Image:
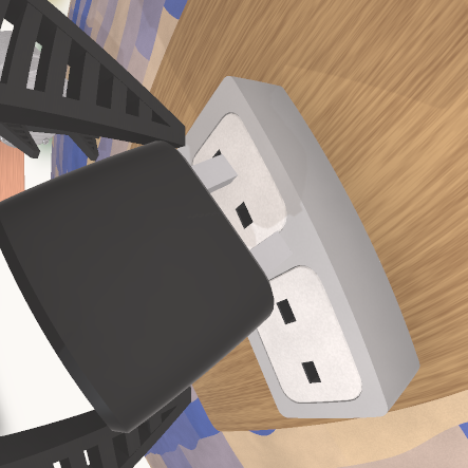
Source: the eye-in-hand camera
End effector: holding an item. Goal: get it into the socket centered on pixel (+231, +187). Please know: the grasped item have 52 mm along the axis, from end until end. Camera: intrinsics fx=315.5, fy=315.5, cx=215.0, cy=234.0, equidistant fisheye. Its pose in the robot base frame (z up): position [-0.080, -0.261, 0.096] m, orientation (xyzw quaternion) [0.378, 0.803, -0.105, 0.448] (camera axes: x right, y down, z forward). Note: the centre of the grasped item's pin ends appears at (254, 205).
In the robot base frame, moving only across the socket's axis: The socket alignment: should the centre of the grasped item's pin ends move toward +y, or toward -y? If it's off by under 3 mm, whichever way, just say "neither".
-y

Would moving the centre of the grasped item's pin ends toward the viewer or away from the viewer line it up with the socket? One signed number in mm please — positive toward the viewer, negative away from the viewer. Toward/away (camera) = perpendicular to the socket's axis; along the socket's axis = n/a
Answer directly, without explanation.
-31.2

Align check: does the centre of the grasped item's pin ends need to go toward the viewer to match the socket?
No

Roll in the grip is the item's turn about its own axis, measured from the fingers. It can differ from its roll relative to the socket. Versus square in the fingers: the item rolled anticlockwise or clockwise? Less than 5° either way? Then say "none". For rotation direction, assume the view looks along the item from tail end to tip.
Anticlockwise

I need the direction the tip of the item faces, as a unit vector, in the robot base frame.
[-0.15, -0.22, -0.96]

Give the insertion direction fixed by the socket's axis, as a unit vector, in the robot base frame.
[0.00, 0.00, -1.00]

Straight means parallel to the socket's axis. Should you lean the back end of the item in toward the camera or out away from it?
away

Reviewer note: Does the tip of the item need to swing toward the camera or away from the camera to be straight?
The tip needs to swing 3° toward the camera.

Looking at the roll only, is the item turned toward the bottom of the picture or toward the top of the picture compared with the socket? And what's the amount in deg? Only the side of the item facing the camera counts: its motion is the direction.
Down, 1°

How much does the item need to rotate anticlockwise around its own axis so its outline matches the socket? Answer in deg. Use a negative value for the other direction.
1

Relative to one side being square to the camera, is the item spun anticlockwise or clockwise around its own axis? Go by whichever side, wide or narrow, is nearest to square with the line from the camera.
Anticlockwise
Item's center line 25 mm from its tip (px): (170, 254)
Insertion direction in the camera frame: [0.80, -0.17, 0.58]
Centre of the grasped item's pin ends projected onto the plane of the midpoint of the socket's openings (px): (304, 198)
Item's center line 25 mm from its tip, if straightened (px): (158, 221)
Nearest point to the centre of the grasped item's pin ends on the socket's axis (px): (183, 193)
